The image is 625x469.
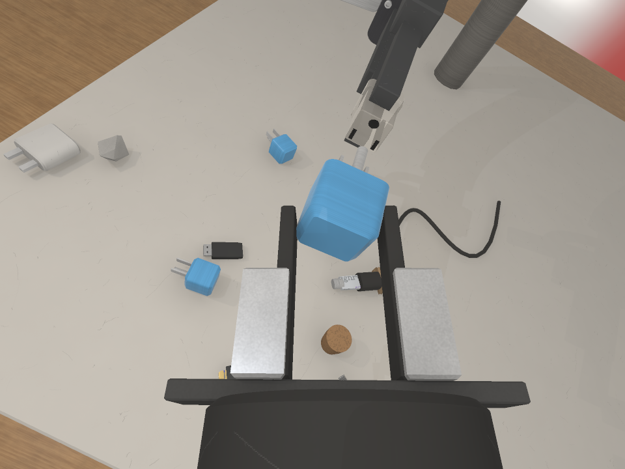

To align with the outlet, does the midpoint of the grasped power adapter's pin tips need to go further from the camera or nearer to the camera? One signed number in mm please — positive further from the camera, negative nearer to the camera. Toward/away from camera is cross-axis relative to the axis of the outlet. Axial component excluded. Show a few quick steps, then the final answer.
Tip at [357, 157], outlet at [368, 132]
Gap along the axis ≈ 21.5 mm
Pushed straight in, it lands at [367, 128]
Its miss has a component of 4.2 px nearer to the camera
Scale that way ≈ 1.67 px/mm
Offset = 4.2 / 1.67 = 2.5 mm
Answer: 2.5

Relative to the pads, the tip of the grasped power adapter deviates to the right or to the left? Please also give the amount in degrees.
16° right

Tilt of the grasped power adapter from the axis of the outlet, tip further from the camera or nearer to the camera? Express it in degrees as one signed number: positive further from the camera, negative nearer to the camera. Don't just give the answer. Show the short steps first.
Tip at [357, 157]
30 mm back along its center line: [341, 209]
If it were straight, that would be at [340, 207]
The difference has a component of 1.5 px further from the camera
At about 1.52 px/mm, that's 1.5 / 1.52 = 1.0 mm
Its rear end leans asin(1.0 / 30) = 2° that way, so its tip points nearer to the camera
Answer: -2
